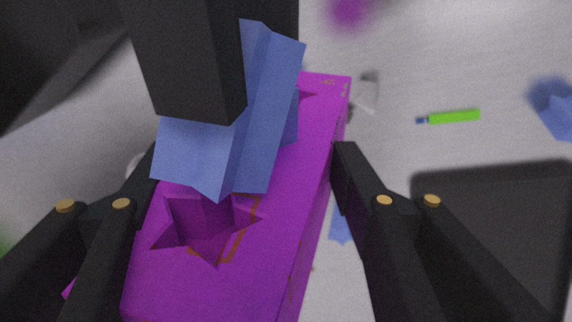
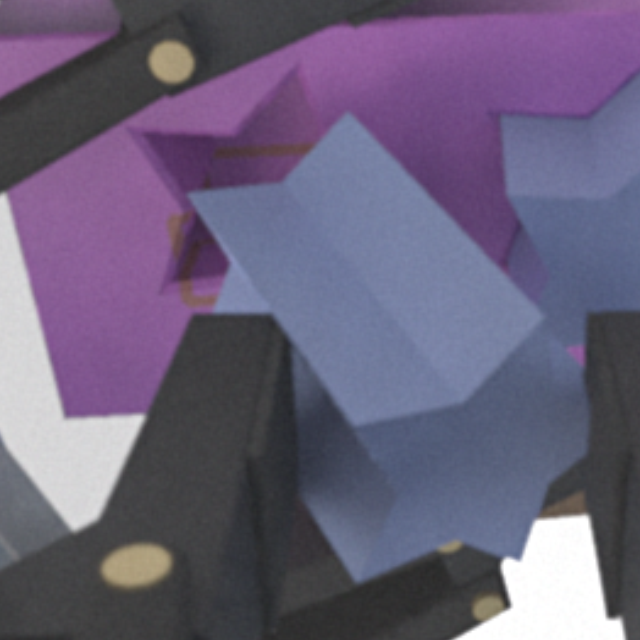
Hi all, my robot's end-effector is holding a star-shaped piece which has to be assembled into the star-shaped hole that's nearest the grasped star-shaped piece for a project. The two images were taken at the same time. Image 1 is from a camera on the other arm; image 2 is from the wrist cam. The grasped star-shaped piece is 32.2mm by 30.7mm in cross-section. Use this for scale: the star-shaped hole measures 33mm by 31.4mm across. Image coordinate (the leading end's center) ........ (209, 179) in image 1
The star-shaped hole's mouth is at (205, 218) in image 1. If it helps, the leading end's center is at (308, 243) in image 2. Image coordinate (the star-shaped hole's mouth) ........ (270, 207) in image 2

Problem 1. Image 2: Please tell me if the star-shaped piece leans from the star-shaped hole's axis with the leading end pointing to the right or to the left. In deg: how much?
28.4° left

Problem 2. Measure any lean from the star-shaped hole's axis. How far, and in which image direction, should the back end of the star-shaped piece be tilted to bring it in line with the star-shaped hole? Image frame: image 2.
28.4° to the left

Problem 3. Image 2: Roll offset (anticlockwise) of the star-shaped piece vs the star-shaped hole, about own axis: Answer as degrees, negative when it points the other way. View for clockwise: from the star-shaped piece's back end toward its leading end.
-4.0

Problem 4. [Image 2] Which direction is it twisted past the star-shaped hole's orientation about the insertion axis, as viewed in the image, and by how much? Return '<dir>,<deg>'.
clockwise,4.0

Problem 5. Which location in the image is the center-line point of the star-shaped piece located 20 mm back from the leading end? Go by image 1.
(224, 112)

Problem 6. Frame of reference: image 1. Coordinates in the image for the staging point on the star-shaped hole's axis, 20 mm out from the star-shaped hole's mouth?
(194, 165)

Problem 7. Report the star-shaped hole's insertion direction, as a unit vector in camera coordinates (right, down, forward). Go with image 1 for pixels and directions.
[0.00, 0.79, 0.61]

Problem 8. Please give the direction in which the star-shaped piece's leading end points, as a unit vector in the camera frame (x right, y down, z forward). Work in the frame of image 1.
[-0.27, 0.94, 0.22]

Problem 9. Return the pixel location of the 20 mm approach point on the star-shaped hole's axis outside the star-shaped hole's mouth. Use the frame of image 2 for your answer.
(250, 282)

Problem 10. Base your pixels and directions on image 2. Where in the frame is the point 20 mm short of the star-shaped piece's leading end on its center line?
(382, 336)

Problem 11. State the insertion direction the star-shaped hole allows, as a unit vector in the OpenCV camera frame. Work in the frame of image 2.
[-0.07, -0.53, 0.84]

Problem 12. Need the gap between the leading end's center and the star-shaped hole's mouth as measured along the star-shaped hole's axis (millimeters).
10.5

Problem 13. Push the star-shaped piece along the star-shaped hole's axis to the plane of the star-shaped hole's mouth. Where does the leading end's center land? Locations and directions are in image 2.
(315, 206)

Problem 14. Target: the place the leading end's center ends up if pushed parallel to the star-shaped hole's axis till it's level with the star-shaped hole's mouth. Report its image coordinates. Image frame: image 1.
(213, 205)

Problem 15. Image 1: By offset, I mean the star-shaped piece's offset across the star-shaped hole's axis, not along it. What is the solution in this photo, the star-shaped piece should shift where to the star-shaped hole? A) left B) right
A

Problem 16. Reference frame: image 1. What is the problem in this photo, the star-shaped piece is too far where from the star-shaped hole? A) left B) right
B
